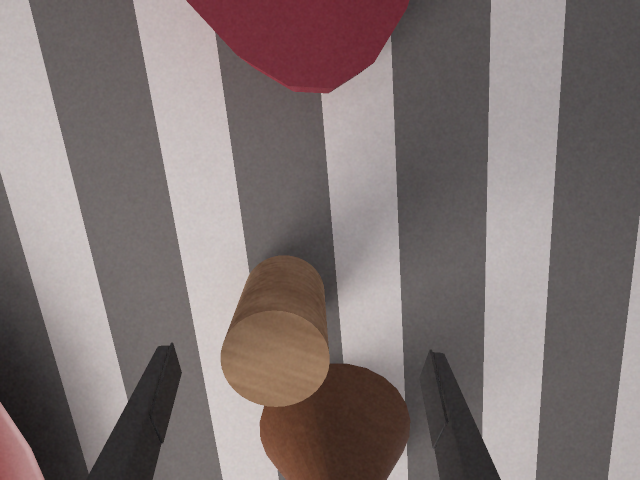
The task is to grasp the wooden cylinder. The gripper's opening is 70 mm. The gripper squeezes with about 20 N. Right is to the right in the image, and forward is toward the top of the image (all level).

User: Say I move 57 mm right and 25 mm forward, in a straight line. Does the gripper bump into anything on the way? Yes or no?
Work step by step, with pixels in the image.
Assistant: Path of the gripper's tip: [302, 361] to [509, 277]
Height above the table: 50 mm to 50 mm
After 13 mm, a finger hits the wooden cylinder at [221, 358].
Answer: Yes
